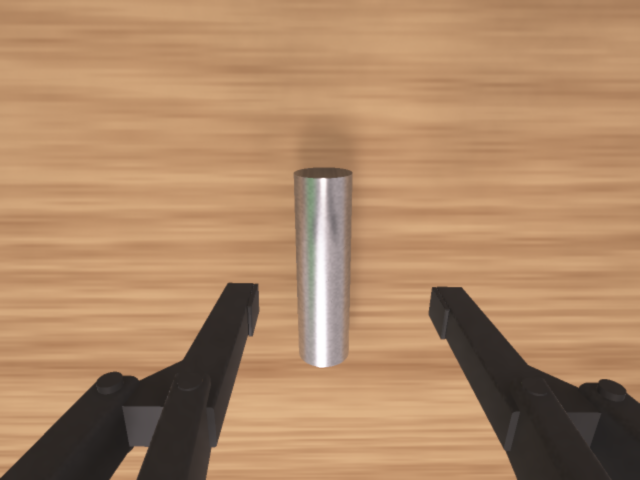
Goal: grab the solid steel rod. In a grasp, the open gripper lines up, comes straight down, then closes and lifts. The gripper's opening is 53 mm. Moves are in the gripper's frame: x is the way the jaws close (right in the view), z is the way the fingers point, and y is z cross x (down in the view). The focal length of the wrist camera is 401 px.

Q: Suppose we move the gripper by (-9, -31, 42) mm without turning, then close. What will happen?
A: It's held firmly, and lifts cleanly.

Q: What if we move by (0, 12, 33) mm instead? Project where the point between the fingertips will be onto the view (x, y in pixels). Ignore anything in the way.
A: (337, 285)

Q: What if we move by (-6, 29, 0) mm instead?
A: (323, 375)

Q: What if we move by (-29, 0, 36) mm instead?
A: (264, 253)

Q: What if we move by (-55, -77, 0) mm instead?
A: (130, 9)

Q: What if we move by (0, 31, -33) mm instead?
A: (348, 468)
